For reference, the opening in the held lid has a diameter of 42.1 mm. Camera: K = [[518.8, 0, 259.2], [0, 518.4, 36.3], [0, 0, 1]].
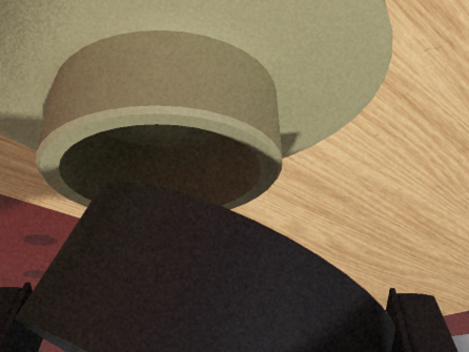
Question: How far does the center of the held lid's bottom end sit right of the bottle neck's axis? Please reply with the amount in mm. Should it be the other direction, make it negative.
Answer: 11.7
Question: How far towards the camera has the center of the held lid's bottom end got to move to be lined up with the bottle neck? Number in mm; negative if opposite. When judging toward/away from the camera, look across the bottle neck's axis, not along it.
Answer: -4.3
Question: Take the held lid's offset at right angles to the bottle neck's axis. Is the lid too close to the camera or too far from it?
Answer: Too close
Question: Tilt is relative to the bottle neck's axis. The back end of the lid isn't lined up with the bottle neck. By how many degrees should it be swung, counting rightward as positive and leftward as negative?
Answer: +26°
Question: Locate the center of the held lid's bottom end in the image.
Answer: x=236, y=271
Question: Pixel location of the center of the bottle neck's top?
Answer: x=162, y=175
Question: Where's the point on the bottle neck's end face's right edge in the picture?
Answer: x=277, y=174
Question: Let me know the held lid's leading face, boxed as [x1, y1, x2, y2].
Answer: [97, 181, 396, 348]
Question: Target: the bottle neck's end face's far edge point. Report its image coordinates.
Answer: x=166, y=218
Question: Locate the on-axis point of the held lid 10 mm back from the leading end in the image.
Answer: x=205, y=345
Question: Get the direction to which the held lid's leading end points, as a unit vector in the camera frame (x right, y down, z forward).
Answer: [0.39, -0.70, 0.60]
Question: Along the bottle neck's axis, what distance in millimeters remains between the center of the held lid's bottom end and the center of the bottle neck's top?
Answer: 16.9 mm
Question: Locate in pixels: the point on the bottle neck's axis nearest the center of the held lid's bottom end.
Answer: x=155, y=282
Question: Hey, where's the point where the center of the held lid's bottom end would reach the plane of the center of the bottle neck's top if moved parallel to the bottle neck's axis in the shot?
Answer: x=234, y=163
